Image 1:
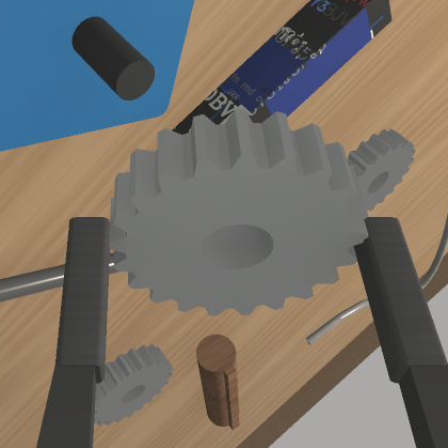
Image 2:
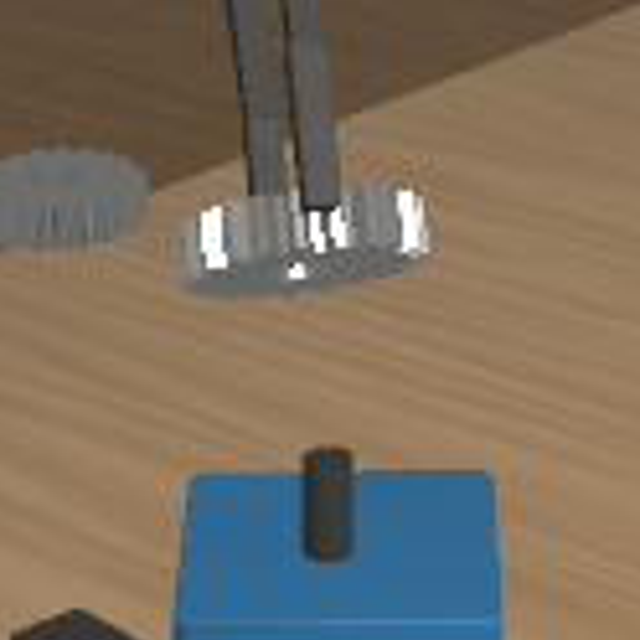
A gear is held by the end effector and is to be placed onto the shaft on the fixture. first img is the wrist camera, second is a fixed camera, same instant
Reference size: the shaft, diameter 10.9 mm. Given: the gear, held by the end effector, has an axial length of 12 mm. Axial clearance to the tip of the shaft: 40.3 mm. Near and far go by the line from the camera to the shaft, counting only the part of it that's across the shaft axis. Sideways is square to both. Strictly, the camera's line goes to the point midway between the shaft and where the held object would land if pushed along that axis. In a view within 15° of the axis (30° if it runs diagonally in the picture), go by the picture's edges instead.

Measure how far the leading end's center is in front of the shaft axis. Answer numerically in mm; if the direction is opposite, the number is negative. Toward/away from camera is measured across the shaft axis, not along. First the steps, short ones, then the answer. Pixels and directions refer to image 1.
Image 1: leading end at (231,203), shaft at (135,80)
Image 2: leading end at (304,272), shaft at (328,457)
Let g be the gap along the axis, d the offset away from image 1's camera, and s the offset to the right in image 1
s ≈ -4.0 mm
In image 1 it looks 31.3 mm out along the axis: 0.74 g + 0.68 d + 0.01 s = 31.3
In image 2 it looks 37.0 mm out along the axis: 0.91 g - 0.29 d - 0.29 s = 37.0
Solving: g = 40.1 mm, d = 2.4 mm
So: -2.4

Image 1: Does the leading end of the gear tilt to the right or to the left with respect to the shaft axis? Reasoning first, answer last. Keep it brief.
Leading end at (231,203)
10 mm back along its center line: (236,241)
If it were straight, that would be at (262,235)
The difference has a component of 22.8 px to the left
At about 5.1 px/mm, that's 22.8 / 5.1 = 4.5 mm
Its back end leans asin(4.5 / 10) = 27° that way, so its leading end points to the right
So: Right

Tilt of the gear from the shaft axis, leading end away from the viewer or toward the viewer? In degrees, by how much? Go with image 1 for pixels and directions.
19° away
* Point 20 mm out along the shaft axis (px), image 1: (183,128)
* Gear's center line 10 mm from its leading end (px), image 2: (298,223)
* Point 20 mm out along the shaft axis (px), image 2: (327,367)
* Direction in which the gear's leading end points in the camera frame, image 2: [0.11, 0.99, -0.02]
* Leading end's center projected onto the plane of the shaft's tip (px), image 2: (305,455)
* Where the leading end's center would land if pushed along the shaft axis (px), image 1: (129,98)
